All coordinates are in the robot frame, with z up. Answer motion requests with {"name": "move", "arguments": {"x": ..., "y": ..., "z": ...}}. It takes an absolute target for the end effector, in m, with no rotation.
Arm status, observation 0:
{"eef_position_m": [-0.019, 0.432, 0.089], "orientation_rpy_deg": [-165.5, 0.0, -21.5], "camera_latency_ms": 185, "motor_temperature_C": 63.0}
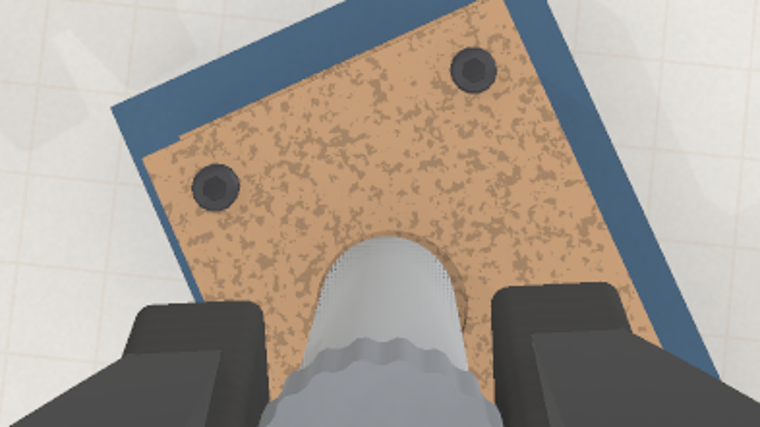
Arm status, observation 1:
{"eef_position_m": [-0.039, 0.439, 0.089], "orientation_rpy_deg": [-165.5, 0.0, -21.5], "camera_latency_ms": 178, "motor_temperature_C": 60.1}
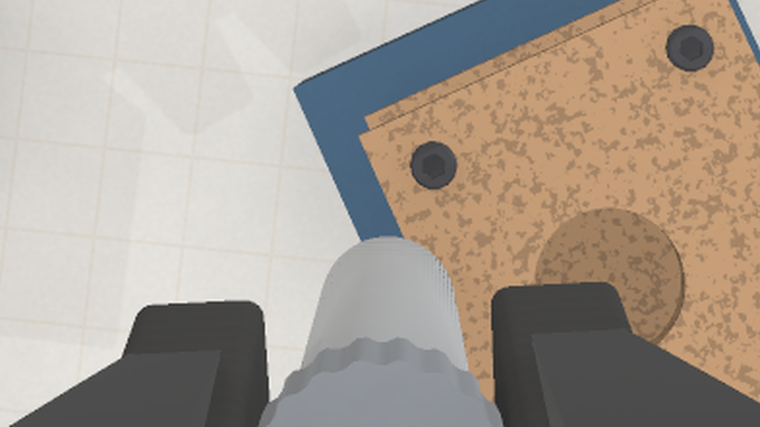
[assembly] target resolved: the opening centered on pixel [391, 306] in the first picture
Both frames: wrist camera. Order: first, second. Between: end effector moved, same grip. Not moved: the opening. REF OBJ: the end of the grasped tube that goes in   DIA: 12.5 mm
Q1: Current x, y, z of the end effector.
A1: [-0.039, 0.439, 0.089]

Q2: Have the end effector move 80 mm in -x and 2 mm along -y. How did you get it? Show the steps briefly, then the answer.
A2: Now at [-0.039, 0.439, 0.089]
Move by [-0.080, -0.002, 0.000]
x: -0.039 - 0.080 = -0.119
y: 0.439 - 0.002 = 0.437
z: 0.089 + 0.000 = 0.089
Final answer: {"name": "move", "arguments": {"x": -0.119, "y": 0.437, "z": 0.089}}

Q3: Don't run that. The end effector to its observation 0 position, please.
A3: {"name": "move", "arguments": {"x": -0.019, "y": 0.432, "z": 0.089}}
